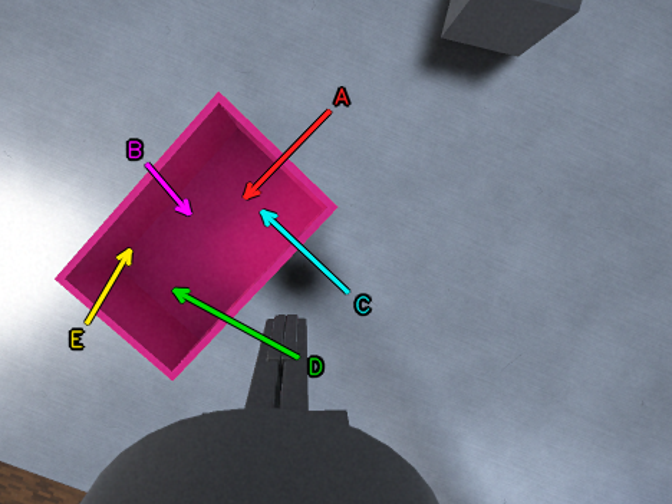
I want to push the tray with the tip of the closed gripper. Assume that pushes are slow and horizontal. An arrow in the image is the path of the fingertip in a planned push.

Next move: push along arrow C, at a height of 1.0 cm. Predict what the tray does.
It slides, and turns counterclockwise by about 25° (seen from above).
